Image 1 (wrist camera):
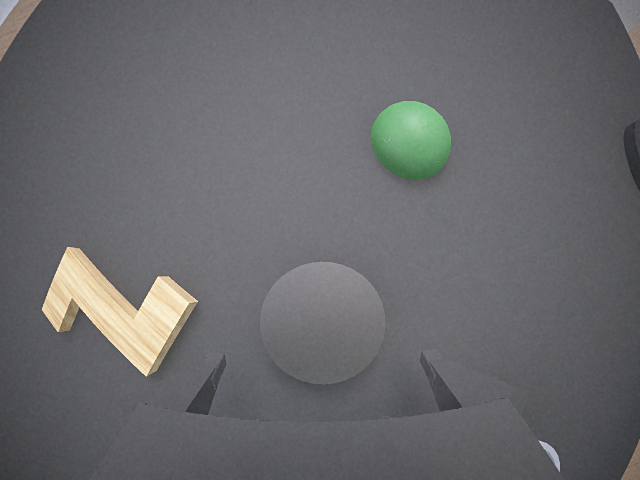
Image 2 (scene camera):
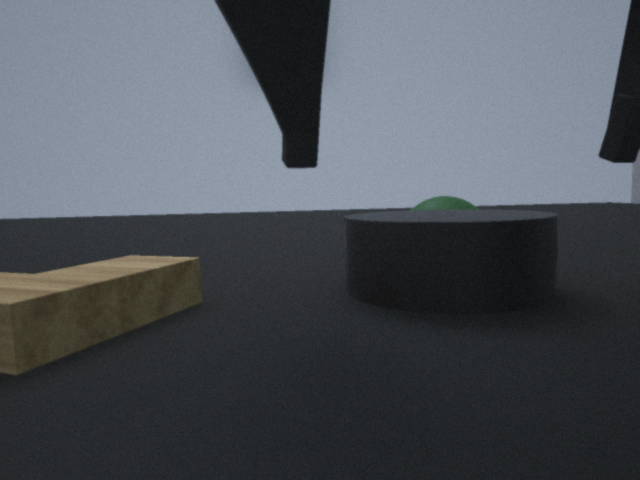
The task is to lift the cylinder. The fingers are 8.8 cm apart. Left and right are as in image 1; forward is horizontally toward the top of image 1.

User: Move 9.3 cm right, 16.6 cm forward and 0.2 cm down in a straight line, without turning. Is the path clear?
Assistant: Yes
